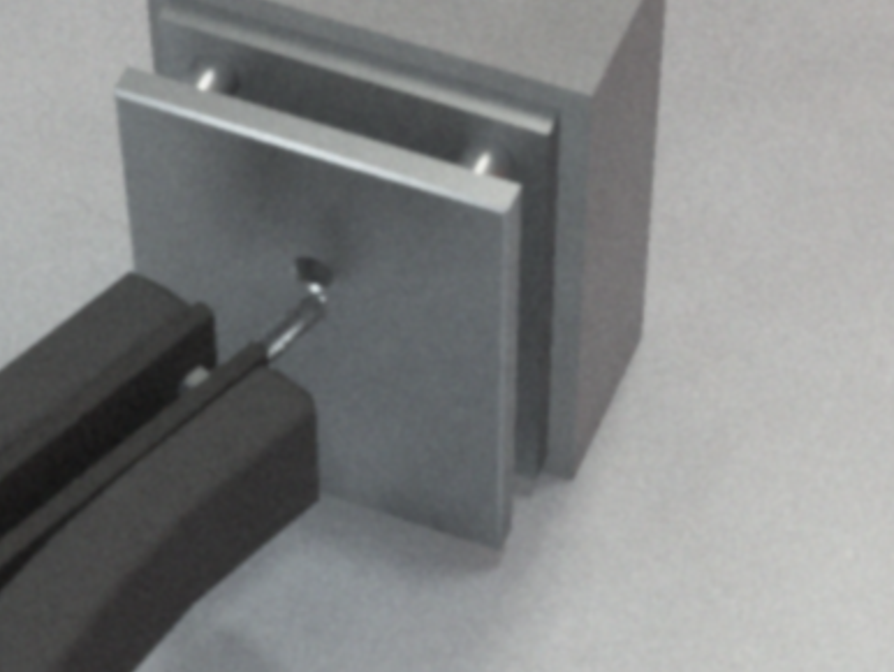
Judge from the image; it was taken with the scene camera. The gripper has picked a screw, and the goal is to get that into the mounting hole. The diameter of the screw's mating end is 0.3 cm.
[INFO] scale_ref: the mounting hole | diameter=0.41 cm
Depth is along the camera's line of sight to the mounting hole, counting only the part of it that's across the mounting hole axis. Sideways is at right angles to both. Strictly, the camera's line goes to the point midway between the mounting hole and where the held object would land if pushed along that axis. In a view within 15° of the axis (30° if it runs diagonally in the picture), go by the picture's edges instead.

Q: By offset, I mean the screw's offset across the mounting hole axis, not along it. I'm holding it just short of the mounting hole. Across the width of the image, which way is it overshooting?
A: To the right.
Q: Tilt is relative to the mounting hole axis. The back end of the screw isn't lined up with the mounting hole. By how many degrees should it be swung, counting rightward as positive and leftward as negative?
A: +19.7°
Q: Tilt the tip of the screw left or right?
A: Left
